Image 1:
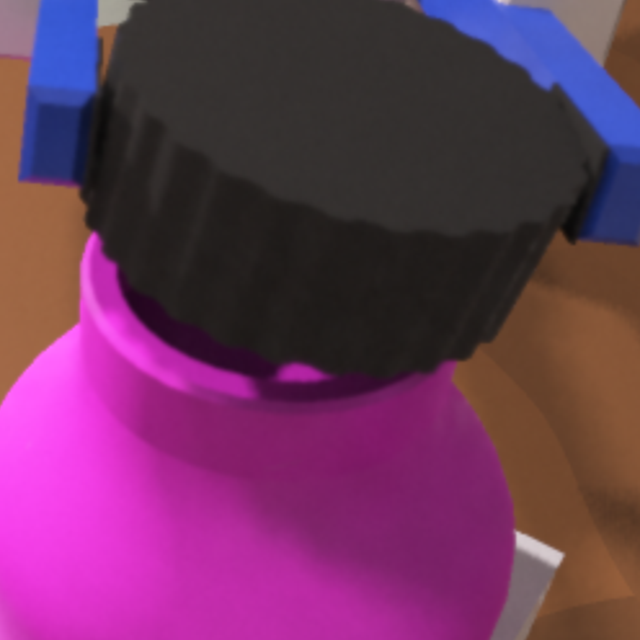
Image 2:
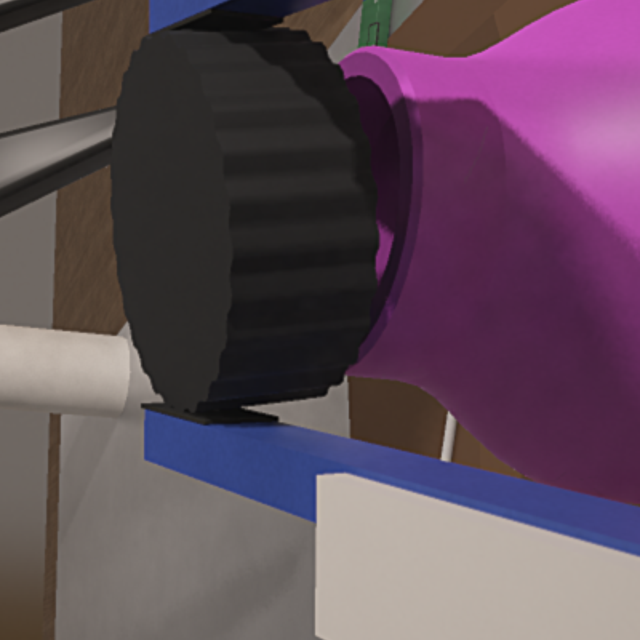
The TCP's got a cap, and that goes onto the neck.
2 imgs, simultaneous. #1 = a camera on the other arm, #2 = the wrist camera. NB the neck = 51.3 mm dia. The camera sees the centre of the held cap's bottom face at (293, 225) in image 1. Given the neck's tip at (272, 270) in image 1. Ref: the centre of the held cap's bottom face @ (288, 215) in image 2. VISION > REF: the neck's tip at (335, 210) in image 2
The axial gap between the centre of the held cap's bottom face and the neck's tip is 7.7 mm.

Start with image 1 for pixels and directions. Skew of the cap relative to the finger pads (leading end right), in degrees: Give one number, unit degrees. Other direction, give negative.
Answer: -5

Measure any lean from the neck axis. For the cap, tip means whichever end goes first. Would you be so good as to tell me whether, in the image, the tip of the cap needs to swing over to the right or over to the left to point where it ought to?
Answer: It needs to swing 10° over to the right.

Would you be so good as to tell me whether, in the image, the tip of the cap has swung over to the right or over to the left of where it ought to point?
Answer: It has swung 10° over to the left.

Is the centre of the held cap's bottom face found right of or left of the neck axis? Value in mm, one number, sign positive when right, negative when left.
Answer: 1.7

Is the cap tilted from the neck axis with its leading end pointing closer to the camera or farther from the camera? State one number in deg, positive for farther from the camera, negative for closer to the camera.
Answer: -4

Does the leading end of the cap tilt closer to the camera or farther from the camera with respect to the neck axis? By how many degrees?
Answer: 4° closer
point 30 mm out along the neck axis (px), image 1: (303, 76)
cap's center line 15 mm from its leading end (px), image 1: (332, 127)
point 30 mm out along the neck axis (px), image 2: (150, 186)
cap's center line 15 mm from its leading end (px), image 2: (196, 222)
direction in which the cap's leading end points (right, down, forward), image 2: [0.96, -0.08, 0.26]
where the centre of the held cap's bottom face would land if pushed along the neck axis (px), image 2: (334, 221)
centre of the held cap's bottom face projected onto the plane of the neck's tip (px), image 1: (285, 270)

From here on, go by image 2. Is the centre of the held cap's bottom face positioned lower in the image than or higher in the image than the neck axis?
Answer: lower

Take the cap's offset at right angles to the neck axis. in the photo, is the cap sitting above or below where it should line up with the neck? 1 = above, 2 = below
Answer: 2
